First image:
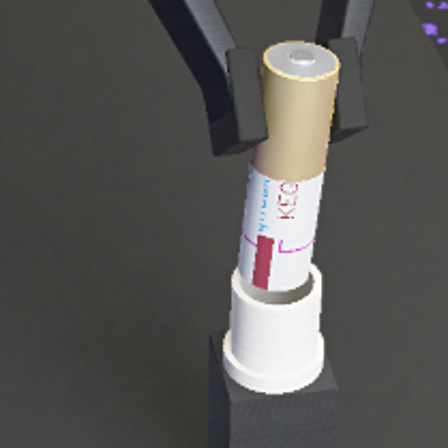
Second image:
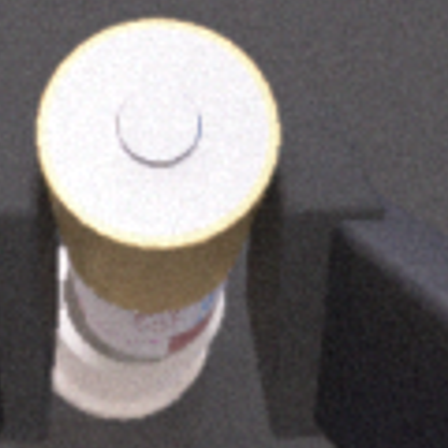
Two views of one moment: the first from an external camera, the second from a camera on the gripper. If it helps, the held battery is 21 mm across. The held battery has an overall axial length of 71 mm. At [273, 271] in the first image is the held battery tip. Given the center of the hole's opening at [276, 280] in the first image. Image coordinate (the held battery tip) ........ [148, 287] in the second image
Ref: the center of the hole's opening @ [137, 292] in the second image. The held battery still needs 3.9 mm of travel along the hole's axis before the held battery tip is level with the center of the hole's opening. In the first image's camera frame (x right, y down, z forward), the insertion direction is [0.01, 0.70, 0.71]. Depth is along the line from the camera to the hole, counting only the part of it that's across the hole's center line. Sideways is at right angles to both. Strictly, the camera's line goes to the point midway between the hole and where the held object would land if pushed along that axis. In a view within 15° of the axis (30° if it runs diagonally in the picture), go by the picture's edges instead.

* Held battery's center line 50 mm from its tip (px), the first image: [292, 123]
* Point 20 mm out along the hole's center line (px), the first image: [279, 227]
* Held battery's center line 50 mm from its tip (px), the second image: [154, 193]
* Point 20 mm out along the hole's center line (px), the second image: [152, 256]
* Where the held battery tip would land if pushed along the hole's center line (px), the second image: [145, 293]
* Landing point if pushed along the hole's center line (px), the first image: [272, 281]
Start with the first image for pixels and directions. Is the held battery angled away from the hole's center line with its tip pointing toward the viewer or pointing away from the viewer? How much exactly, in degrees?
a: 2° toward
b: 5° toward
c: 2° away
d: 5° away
b
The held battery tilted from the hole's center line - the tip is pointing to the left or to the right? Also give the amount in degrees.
Left, 4°
